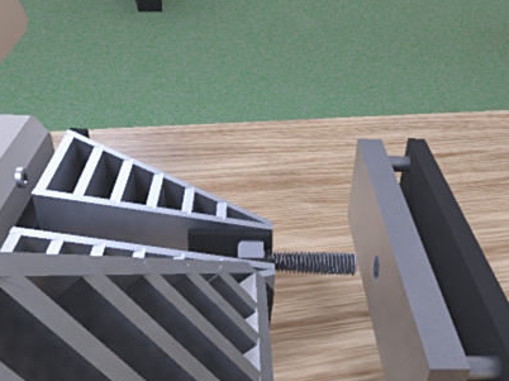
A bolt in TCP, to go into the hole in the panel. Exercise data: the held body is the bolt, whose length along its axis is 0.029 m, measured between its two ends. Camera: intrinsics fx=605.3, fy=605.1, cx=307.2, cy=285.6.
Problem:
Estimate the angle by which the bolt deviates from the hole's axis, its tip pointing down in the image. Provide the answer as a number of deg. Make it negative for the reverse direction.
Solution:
0.8
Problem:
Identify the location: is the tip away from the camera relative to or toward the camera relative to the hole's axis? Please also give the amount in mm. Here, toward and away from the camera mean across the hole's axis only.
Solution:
toward, 7.3 mm
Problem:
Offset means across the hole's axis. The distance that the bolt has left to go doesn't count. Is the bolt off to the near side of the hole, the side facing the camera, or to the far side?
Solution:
near
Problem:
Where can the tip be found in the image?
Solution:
[354, 264]
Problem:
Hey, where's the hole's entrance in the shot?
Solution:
[376, 267]
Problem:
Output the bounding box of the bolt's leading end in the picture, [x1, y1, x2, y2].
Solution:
[353, 252, 356, 275]
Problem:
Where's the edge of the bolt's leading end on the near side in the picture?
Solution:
[356, 264]
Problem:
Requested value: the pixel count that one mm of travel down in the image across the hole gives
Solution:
3.8
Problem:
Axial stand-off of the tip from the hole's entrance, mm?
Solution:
7.0 mm
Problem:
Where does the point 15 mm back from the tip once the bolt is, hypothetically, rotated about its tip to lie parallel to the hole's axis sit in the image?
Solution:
[294, 263]
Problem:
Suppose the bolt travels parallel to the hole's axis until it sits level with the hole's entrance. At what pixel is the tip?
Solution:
[382, 264]
